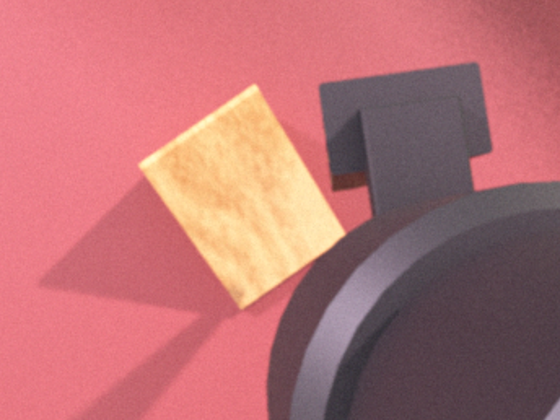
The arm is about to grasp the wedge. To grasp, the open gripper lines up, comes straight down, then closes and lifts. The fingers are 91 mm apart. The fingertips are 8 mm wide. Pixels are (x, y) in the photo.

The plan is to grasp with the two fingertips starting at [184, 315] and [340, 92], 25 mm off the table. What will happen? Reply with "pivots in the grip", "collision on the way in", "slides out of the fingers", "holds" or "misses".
misses
